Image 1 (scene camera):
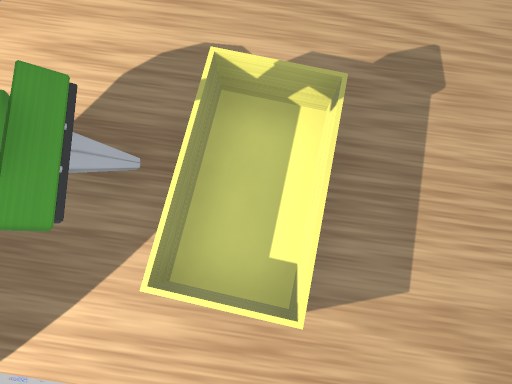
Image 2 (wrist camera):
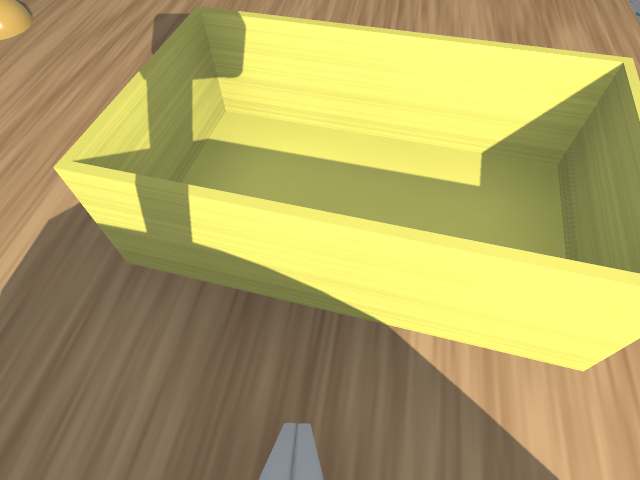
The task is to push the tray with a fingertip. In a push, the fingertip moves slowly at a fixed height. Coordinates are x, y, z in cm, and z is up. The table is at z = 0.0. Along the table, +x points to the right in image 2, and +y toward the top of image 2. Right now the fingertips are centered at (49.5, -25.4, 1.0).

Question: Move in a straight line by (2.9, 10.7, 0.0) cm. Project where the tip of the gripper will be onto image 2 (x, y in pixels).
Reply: (364, 186)

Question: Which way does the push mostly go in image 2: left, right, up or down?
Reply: up

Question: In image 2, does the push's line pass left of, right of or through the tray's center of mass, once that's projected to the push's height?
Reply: Through it

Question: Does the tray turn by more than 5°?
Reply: No.
